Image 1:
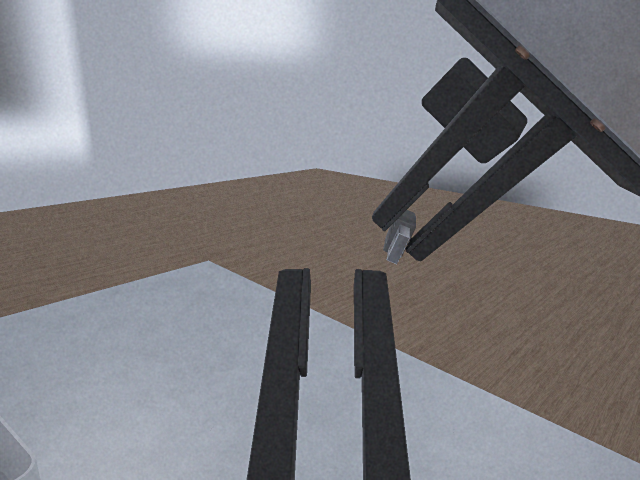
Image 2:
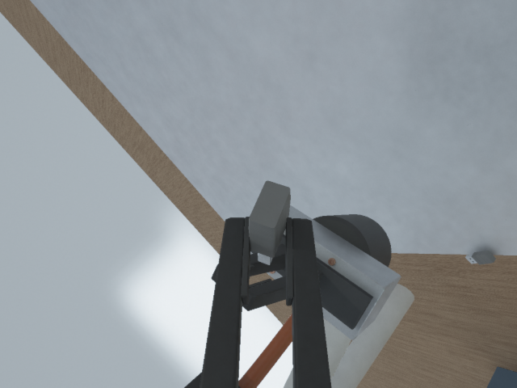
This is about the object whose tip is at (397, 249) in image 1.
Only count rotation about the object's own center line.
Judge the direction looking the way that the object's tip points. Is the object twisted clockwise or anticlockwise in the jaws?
Clockwise
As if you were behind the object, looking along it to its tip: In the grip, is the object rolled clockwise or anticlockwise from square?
Clockwise
